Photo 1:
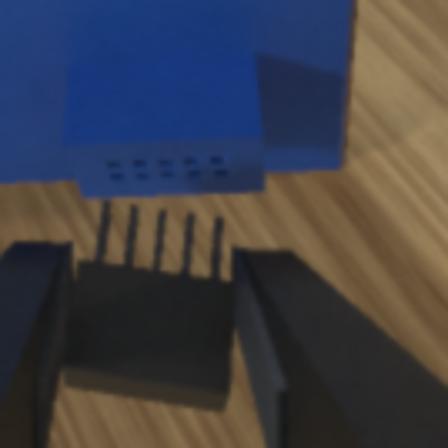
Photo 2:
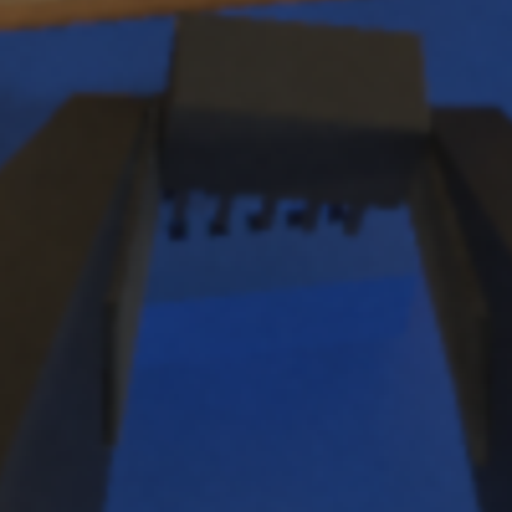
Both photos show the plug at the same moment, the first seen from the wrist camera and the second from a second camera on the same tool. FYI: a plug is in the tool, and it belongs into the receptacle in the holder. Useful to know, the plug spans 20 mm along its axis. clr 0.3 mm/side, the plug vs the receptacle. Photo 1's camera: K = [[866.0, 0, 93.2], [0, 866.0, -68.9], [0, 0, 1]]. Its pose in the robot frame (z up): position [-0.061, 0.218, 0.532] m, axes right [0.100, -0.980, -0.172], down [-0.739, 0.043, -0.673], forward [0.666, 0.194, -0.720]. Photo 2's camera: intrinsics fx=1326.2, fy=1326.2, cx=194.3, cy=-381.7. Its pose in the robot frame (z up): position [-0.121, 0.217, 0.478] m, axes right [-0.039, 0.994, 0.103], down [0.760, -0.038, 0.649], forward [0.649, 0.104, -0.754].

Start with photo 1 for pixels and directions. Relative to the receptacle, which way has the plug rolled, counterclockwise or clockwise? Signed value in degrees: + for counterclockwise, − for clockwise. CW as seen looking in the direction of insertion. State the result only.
-9
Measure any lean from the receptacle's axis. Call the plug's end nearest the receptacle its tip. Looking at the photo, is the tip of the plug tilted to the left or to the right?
To the right.
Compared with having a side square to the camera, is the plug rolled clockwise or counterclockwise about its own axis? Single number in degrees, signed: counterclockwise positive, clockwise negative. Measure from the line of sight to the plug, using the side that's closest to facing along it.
+1
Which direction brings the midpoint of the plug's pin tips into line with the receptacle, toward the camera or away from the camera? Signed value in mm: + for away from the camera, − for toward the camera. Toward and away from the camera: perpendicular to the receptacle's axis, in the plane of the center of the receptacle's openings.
+4.1
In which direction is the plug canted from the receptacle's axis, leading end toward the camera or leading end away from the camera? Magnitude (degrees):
toward, 1°
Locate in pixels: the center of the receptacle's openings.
(167, 169)
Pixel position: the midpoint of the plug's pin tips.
(162, 216)
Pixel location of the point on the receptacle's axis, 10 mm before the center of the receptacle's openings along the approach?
(168, 241)
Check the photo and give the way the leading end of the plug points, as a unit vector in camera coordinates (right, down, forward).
[0.15, -0.74, 0.65]
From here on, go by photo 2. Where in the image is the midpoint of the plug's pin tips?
(264, 201)
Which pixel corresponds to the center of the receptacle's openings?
(253, 200)
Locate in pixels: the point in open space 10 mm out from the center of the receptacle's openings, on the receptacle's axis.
(254, 144)
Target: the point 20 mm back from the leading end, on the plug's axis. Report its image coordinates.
(300, 69)
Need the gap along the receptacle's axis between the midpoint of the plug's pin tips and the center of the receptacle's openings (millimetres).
8.5 mm
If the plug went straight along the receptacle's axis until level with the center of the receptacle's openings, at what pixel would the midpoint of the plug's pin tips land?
(263, 247)
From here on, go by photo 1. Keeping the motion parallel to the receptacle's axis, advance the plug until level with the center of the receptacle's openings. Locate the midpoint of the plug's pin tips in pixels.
(161, 154)
